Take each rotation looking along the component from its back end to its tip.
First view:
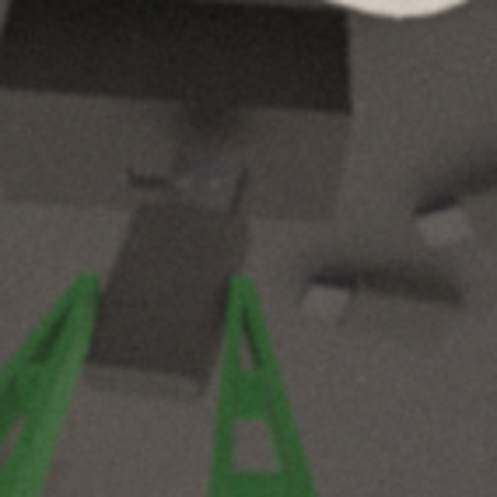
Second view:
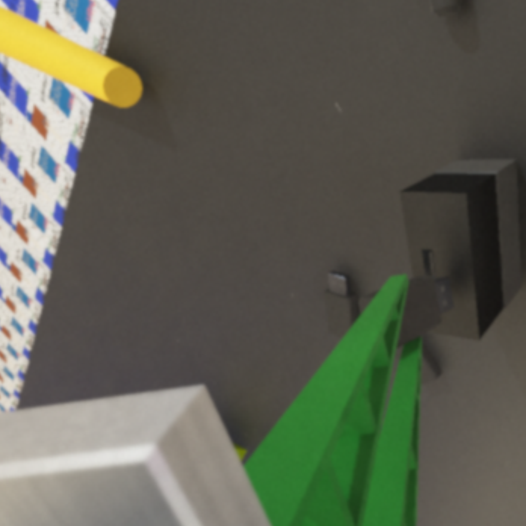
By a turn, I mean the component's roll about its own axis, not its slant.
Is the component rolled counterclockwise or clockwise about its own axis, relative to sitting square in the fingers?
Counterclockwise

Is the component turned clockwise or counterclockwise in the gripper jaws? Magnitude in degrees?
7° counterclockwise
